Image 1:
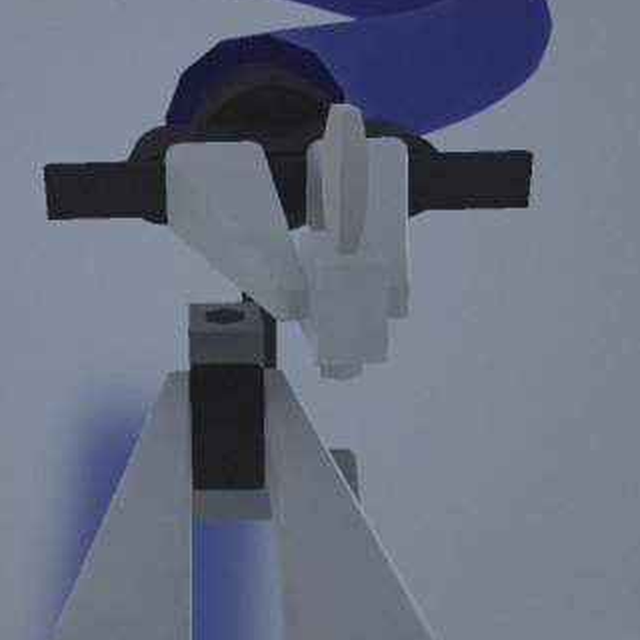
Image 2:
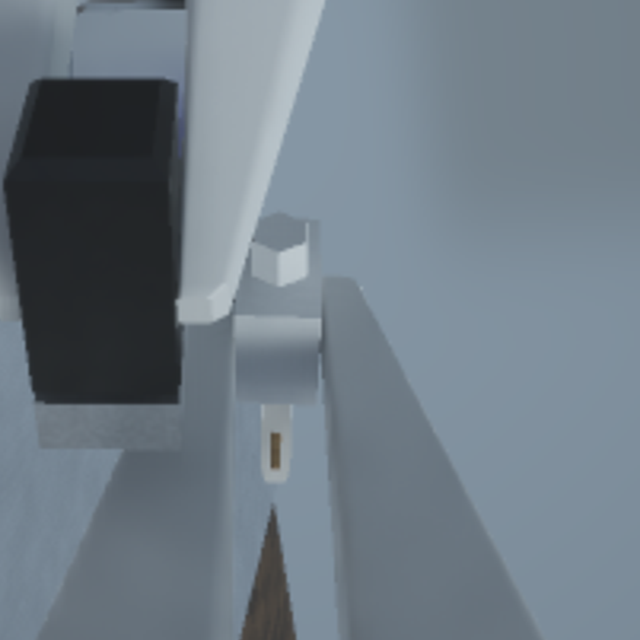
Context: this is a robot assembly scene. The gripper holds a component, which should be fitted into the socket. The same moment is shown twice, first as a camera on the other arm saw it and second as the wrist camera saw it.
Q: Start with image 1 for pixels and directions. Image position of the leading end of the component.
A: (338, 370)

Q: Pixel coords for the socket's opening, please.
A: (224, 316)

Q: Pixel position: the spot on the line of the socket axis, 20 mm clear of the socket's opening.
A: (223, 222)

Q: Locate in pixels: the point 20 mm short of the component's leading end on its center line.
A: (341, 259)

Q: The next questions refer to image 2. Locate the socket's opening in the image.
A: (117, 390)

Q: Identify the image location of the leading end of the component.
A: (279, 231)

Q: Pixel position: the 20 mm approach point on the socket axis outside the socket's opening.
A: (127, 508)

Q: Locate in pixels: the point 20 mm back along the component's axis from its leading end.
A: (277, 341)

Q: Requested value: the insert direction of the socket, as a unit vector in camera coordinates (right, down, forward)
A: [-0.03, -0.85, -0.53]

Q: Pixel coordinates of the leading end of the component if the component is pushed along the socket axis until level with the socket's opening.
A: (279, 230)

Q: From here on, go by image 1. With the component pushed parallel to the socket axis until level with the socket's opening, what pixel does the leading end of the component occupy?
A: (338, 372)

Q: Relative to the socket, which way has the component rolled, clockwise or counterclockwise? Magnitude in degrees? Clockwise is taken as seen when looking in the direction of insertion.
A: 2 degrees counterclockwise

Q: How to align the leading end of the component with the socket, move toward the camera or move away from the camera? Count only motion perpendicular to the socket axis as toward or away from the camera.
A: Away

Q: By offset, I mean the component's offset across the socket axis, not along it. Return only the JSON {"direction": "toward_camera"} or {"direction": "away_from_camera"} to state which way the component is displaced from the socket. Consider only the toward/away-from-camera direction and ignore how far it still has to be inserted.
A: {"direction": "toward_camera"}

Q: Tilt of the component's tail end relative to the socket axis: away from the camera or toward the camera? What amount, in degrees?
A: 1 degree toward

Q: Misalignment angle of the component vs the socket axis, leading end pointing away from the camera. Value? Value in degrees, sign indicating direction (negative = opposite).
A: 1
